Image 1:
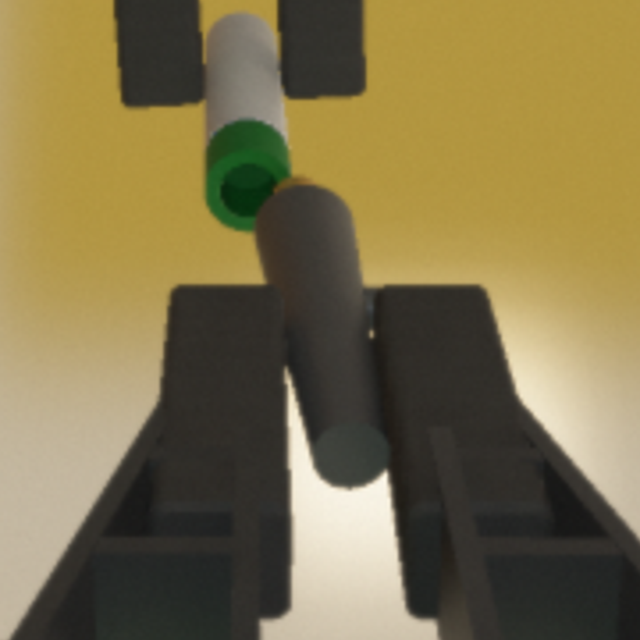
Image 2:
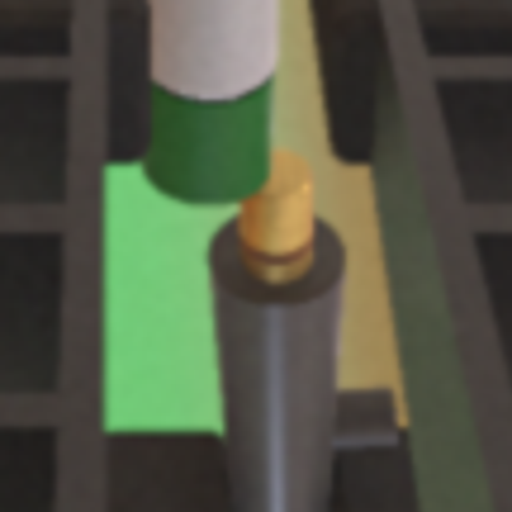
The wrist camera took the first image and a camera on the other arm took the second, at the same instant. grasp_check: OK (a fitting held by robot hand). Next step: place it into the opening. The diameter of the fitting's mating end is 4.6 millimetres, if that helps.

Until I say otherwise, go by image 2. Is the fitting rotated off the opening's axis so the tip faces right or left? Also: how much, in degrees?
2 deg left

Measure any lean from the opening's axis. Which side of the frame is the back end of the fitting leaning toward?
Right

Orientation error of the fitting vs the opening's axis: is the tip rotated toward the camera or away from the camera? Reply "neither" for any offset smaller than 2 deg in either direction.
neither

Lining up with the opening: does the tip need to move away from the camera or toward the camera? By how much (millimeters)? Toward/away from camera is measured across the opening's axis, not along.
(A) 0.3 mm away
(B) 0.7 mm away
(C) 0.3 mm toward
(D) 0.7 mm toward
D
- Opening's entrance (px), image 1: (249, 191)
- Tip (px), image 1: (297, 198)
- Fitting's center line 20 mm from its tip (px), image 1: (320, 307)
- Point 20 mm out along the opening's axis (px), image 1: (255, 295)
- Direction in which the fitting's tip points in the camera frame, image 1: [-0.05, -0.33, 0.94]
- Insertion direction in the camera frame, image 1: [-0.01, -0.31, 0.95]
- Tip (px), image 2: (275, 172)
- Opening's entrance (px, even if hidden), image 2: (206, 161)
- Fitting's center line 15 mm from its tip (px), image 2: (277, 359)
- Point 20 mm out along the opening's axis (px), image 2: (201, 414)
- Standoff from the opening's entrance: 1.1 mm
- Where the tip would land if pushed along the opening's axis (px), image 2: (275, 157)
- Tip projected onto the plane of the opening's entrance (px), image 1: (296, 192)
